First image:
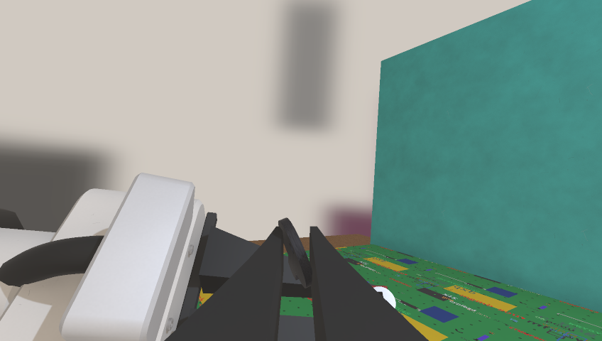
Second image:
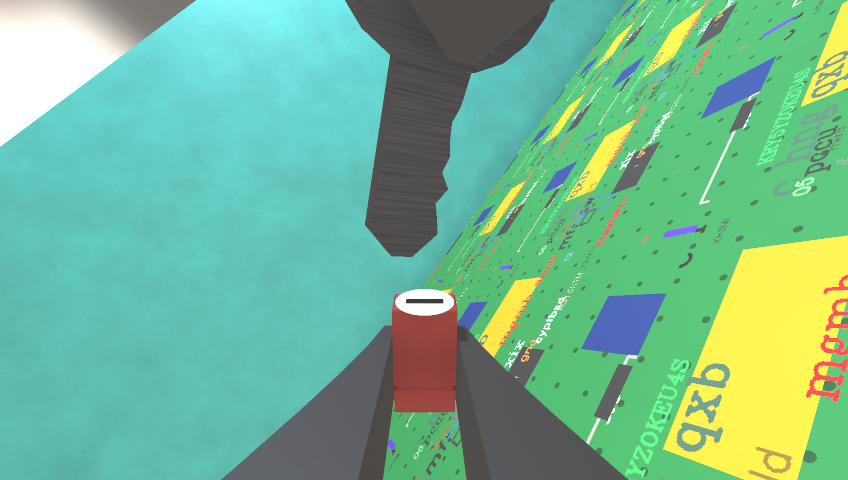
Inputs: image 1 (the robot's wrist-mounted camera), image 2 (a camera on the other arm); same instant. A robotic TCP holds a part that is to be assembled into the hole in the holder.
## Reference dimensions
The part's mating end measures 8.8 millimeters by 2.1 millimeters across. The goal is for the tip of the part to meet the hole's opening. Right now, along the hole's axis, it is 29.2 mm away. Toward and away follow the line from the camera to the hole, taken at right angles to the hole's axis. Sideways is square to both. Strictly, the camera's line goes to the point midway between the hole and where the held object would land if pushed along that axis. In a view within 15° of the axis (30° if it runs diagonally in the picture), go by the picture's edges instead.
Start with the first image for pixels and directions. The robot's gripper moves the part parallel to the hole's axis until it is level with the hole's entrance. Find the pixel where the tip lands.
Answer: [294, 294]
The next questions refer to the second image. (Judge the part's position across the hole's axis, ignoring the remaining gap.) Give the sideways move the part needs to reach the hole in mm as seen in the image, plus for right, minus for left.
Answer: +4.1 mm
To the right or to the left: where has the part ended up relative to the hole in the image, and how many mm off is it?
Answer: To the left, 4.1 mm
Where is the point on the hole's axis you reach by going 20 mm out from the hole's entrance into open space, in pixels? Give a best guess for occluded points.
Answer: [424, 224]
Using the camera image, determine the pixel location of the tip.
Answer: [398, 253]
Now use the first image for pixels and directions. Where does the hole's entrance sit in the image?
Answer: [381, 300]
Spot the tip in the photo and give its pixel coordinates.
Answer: [294, 272]
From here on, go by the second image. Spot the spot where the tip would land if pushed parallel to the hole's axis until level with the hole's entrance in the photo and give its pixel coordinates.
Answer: [402, 447]
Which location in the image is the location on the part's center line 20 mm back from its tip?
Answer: [430, 76]
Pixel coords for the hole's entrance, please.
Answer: [424, 301]
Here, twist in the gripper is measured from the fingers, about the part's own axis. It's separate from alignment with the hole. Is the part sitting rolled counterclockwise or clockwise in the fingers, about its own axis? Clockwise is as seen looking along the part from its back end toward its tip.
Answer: counterclockwise
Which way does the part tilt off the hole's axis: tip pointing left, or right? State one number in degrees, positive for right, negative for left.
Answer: -11
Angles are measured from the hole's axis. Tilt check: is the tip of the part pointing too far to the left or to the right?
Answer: left
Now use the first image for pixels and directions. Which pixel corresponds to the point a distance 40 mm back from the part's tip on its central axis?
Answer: [295, 246]
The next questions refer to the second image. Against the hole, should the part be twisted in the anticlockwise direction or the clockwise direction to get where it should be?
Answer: clockwise
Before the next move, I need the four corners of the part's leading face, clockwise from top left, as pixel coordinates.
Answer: [385, 250], [405, 250], [412, 256], [391, 256]
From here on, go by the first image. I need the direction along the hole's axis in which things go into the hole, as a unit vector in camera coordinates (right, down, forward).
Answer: [-0.01, 0.67, 0.74]
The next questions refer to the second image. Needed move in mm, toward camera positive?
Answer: -45.7 mm
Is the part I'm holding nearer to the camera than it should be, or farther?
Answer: It's nearer than it should be.
